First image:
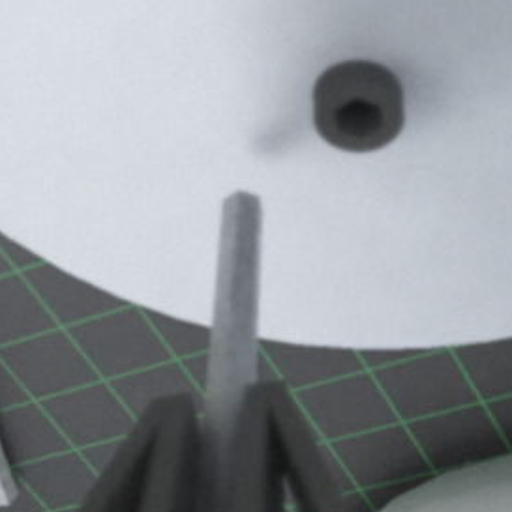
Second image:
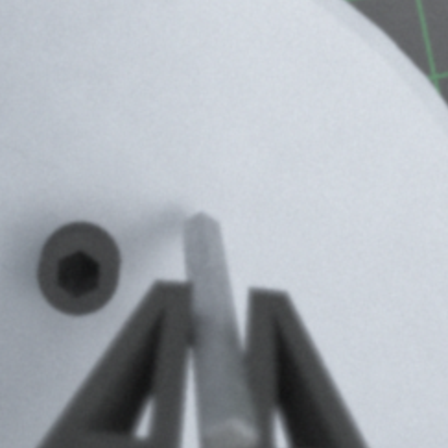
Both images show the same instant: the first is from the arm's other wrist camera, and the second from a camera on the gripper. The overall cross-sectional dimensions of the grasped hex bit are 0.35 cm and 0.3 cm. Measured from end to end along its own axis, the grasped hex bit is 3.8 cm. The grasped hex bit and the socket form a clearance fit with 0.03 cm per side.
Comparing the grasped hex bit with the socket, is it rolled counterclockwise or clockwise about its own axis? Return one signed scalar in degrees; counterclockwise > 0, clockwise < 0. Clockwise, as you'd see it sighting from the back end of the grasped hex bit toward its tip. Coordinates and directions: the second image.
2

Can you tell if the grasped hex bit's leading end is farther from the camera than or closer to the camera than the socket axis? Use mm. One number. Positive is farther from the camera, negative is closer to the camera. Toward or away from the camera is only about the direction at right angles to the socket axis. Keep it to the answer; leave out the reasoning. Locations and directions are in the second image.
-4.9

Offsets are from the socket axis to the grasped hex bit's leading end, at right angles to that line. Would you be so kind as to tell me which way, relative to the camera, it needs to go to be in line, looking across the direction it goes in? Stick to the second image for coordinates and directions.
Away from the camera

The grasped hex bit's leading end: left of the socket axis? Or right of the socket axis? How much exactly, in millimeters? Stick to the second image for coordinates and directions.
10.5 mm right

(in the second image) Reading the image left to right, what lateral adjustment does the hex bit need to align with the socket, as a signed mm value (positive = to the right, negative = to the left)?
-10.5 mm
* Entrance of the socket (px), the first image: (358, 118)
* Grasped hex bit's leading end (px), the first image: (243, 203)
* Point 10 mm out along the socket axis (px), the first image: (363, 206)
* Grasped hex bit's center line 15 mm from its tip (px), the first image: (233, 352)
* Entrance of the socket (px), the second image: (78, 274)
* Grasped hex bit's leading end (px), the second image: (201, 231)
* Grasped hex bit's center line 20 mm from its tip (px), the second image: (212, 321)
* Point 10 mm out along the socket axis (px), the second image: (70, 317)
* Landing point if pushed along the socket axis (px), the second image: (199, 221)
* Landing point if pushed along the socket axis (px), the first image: (244, 180)

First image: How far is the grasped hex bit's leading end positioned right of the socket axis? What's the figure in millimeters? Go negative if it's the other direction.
-9.3
